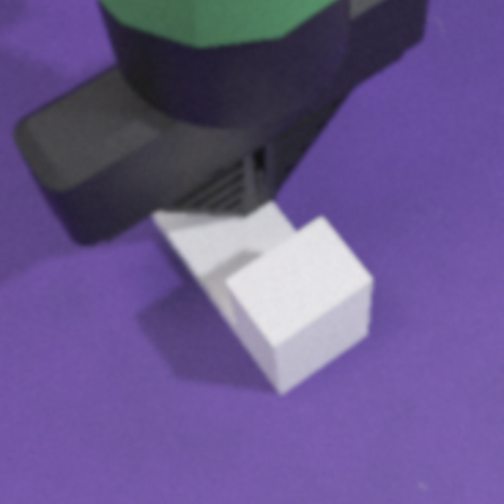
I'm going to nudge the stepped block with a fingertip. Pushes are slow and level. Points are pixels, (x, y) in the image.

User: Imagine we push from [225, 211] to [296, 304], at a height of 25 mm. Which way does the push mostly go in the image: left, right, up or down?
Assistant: down

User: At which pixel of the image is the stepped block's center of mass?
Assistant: [280, 288]

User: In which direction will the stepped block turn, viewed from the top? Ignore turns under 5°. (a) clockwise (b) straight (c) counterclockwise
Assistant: b
